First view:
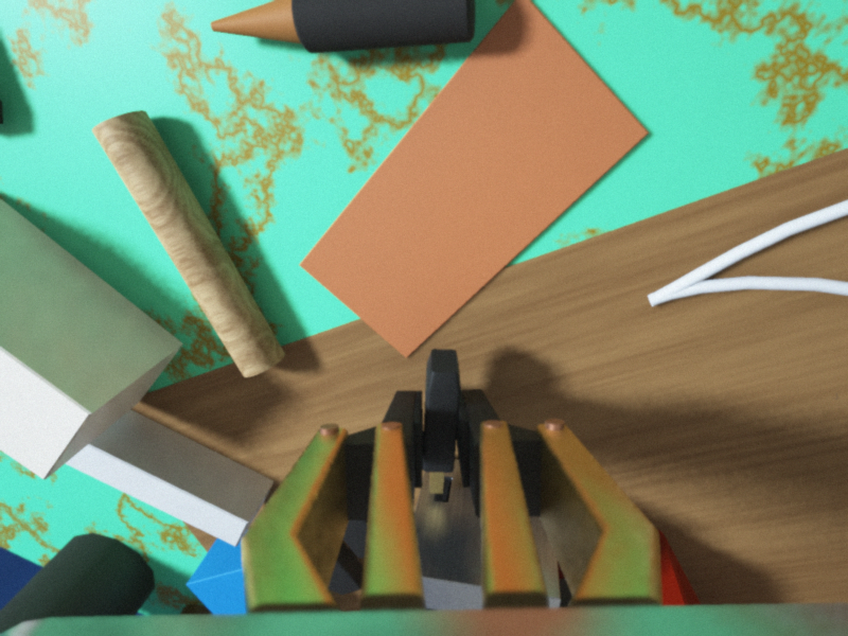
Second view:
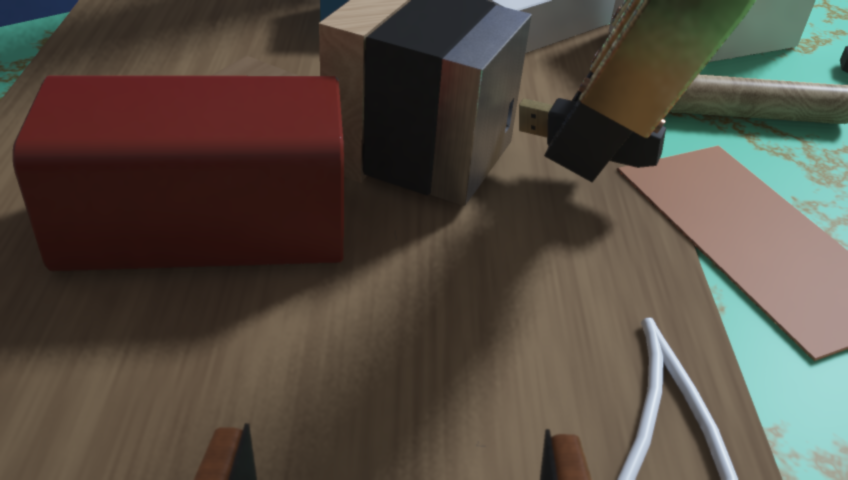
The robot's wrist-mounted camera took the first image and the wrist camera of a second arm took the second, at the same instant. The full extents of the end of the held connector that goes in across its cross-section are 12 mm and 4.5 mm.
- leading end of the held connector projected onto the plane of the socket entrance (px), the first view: [435, 487]

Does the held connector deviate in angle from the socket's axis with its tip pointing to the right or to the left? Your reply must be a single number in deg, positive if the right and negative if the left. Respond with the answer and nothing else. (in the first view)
-2

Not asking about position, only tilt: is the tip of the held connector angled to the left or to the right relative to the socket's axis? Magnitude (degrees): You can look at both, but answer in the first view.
2° left
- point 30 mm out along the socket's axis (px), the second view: [589, 138]
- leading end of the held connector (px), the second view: [520, 114]

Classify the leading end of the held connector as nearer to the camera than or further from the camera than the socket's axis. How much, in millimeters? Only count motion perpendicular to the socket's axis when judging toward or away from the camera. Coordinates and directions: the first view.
0.5 mm further

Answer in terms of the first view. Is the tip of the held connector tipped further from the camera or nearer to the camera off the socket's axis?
further

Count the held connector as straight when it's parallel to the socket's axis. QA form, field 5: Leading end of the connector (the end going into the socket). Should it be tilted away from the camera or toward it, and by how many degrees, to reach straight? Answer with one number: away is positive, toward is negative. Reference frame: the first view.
-5°
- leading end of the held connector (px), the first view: [436, 480]
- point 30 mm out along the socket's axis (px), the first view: [446, 419]

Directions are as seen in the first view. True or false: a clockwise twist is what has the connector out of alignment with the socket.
False
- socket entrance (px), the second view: [509, 115]
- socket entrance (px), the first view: [443, 488]

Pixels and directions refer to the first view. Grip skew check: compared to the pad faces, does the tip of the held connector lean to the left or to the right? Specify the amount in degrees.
3° left
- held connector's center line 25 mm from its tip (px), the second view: [587, 130]
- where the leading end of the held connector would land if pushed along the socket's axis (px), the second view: [512, 112]
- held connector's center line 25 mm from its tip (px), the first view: [439, 426]
